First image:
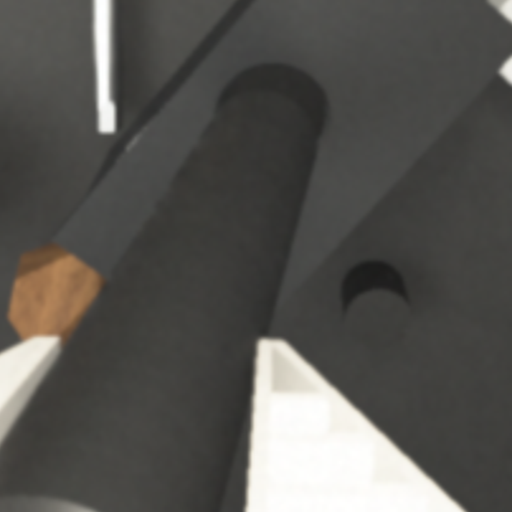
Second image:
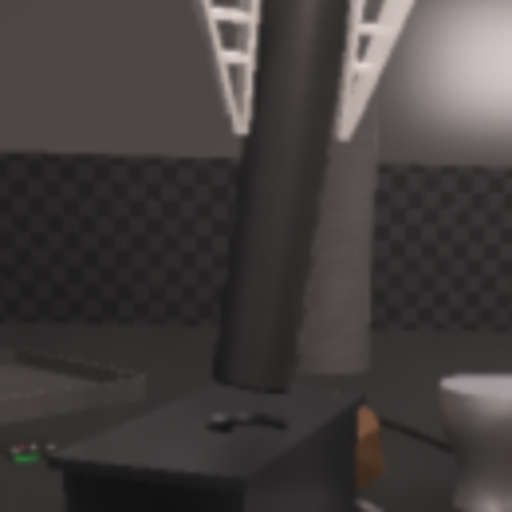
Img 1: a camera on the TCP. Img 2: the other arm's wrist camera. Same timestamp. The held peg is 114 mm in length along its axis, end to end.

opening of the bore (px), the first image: (272, 118)
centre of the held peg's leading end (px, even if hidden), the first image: (263, 140)
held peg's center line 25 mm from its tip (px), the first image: (241, 189)
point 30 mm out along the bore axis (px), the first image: (270, 172)
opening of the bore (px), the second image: (246, 423)
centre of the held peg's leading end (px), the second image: (251, 385)
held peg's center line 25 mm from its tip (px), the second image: (263, 305)
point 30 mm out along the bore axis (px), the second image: (245, 328)
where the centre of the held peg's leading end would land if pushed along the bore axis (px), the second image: (252, 422)
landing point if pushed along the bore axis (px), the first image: (264, 120)
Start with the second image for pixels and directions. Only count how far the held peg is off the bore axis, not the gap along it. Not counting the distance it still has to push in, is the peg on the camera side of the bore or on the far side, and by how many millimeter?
On the far side, 1.1 mm.
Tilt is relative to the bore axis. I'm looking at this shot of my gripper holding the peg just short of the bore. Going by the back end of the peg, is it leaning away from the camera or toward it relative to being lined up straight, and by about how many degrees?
Away from the camera, 2.4°
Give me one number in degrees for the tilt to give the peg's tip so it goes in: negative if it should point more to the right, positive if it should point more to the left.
-8.6°
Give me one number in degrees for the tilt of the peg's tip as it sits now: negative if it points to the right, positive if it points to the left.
+8.6°
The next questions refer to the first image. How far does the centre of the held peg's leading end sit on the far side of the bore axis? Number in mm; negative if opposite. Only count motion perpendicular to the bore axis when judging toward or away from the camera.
0.6
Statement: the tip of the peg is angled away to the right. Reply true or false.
true
